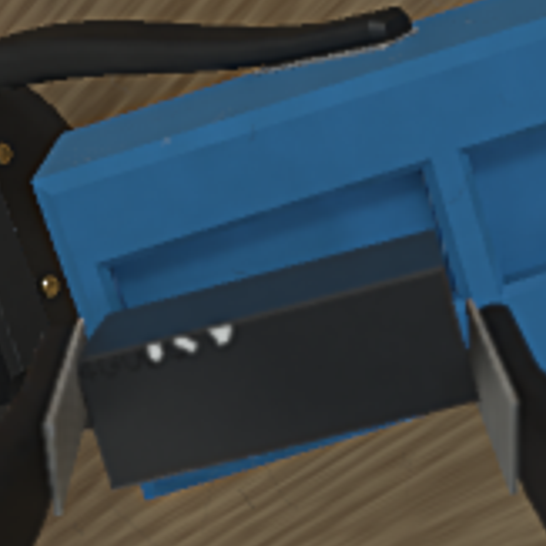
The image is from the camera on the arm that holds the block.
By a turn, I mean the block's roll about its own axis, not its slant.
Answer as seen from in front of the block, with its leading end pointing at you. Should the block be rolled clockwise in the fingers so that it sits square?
No
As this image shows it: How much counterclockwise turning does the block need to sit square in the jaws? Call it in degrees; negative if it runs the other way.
-13
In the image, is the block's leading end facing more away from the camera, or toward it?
Away
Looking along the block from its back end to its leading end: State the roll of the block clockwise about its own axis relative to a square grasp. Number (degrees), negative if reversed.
-13
